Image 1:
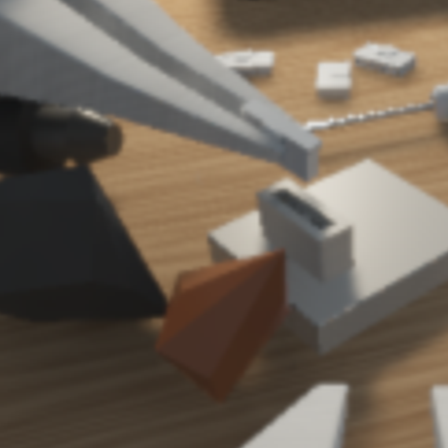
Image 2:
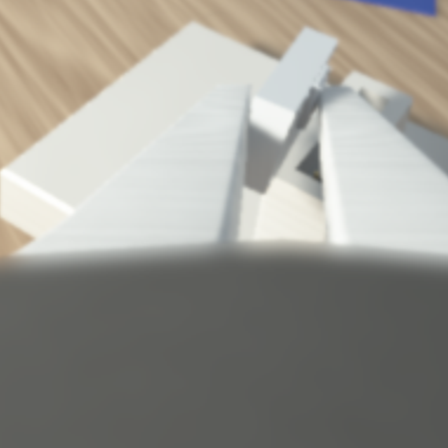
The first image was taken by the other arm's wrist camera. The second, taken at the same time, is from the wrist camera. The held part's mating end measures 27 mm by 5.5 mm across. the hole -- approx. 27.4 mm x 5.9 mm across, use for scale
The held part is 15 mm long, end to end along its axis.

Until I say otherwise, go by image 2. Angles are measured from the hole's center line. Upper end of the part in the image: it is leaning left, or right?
right

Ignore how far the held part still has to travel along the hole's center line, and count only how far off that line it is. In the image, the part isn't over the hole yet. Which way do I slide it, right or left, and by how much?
Right, 11.2 mm

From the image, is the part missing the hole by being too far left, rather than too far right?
Yes

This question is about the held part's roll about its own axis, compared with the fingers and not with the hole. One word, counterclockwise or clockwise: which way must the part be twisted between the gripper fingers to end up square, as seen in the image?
counterclockwise

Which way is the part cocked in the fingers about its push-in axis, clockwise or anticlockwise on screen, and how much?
clockwise, 15.7°

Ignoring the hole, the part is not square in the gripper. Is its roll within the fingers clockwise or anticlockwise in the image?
Clockwise

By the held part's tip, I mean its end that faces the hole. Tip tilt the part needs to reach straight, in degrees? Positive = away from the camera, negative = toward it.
+10.7°

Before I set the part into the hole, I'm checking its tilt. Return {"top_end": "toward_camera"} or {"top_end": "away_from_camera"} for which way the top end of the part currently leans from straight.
{"top_end": "away_from_camera"}

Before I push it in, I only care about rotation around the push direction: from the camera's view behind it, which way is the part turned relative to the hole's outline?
Counterclockwise

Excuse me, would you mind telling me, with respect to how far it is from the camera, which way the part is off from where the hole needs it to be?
Too near the camera
